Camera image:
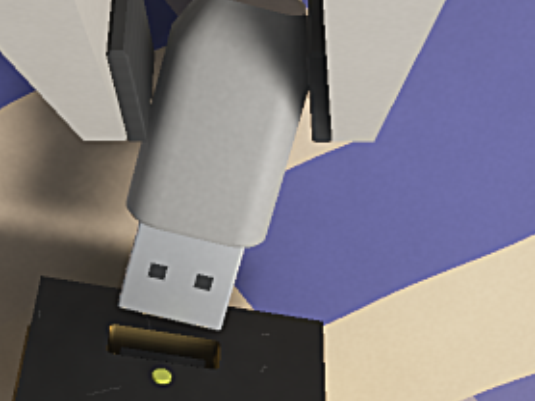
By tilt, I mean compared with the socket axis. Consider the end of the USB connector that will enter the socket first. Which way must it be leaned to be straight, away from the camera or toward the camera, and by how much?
Away from the camera, 7°
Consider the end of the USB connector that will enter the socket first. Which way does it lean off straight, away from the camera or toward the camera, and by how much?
Toward the camera, 7°
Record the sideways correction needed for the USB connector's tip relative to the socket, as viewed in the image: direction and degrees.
Right, 3°
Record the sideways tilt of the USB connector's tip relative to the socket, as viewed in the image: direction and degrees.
Left, 3°
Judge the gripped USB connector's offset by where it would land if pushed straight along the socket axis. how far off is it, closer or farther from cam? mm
farther, 4 mm
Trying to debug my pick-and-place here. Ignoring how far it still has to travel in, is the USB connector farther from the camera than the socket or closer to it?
Farther
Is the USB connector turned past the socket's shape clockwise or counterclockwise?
clockwise
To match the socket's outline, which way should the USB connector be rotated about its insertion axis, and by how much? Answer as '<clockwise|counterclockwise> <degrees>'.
counterclockwise 3
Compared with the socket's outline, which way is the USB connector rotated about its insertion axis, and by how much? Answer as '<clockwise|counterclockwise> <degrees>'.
clockwise 3
